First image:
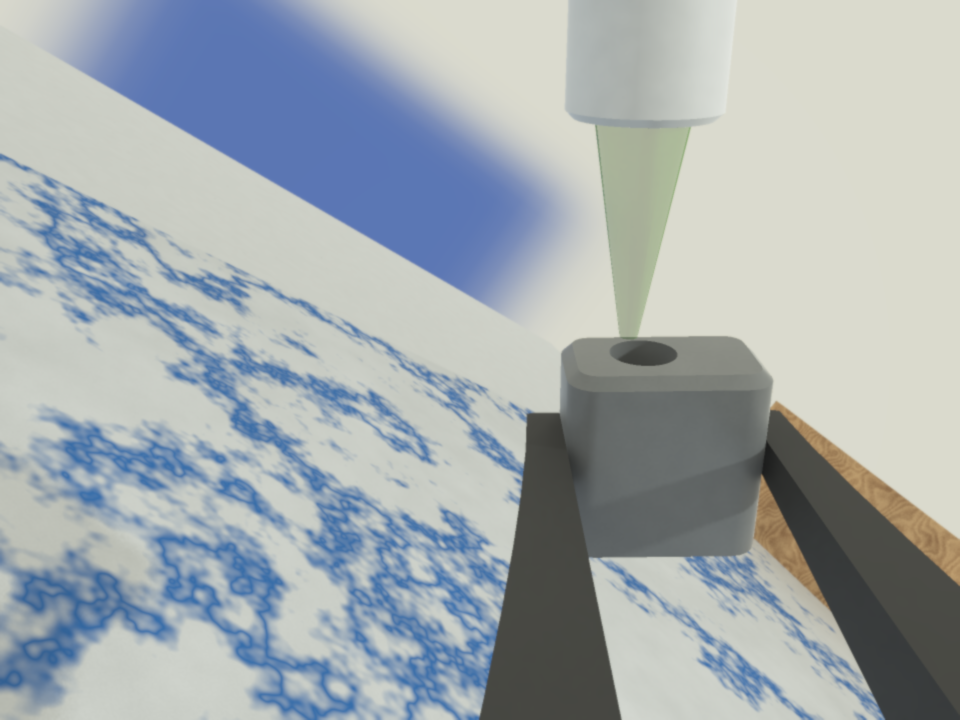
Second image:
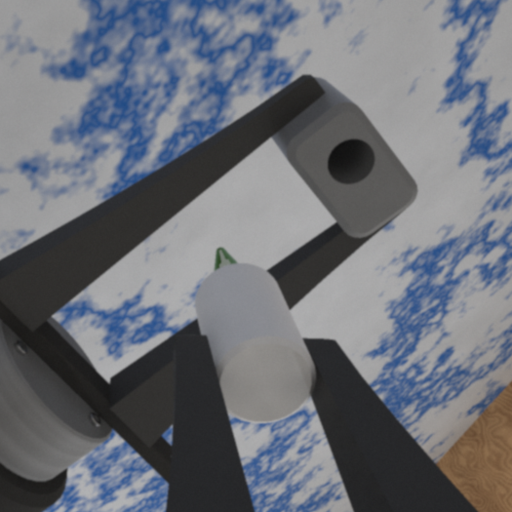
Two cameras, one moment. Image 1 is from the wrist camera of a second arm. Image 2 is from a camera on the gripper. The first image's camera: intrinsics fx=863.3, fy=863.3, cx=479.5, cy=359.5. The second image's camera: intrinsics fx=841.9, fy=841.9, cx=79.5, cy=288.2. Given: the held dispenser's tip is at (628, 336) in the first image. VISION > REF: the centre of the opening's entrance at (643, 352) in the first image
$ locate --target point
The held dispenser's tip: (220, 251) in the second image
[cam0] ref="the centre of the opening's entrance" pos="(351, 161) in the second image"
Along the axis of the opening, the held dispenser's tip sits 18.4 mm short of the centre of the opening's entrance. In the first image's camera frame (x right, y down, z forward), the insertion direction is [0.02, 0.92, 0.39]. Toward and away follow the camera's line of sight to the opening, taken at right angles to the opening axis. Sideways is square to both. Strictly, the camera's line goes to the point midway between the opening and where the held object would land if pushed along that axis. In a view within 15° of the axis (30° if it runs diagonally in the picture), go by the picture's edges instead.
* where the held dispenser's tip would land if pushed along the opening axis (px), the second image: (212, 226)

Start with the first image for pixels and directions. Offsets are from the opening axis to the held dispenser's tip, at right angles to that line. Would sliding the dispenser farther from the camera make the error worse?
No

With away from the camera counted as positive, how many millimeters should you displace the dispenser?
39.6 mm
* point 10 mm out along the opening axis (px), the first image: (646, 300)

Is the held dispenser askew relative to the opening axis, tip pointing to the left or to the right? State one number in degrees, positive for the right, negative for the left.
-1

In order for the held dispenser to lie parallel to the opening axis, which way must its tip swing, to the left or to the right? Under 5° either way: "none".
none
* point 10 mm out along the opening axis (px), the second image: (361, 173)
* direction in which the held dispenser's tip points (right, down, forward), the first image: [0.00, 0.92, 0.39]
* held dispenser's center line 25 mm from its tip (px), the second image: (235, 294)
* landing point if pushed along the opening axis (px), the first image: (621, 457)
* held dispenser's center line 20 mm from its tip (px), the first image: (638, 186)
